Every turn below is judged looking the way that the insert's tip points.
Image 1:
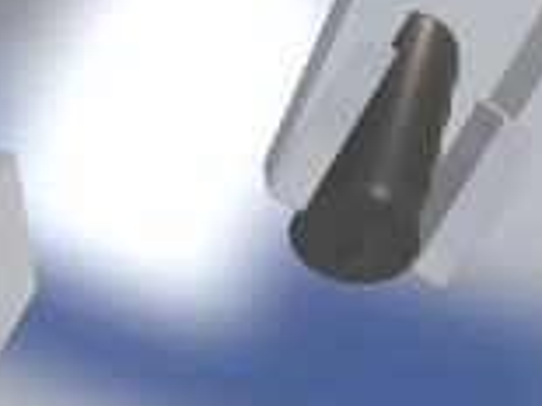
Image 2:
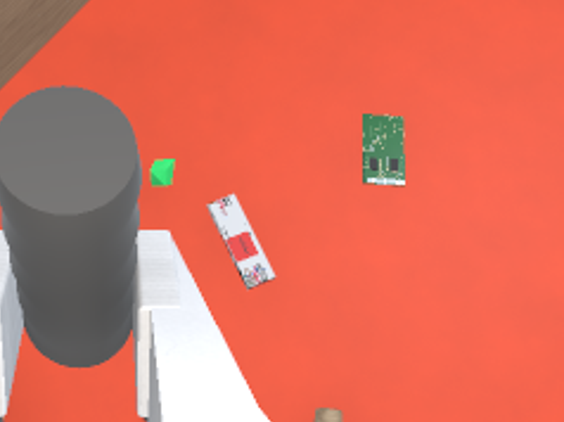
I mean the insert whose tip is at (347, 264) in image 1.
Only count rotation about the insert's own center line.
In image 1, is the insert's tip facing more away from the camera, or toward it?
Toward

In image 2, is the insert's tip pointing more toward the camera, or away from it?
Away

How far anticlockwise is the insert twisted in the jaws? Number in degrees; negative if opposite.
11
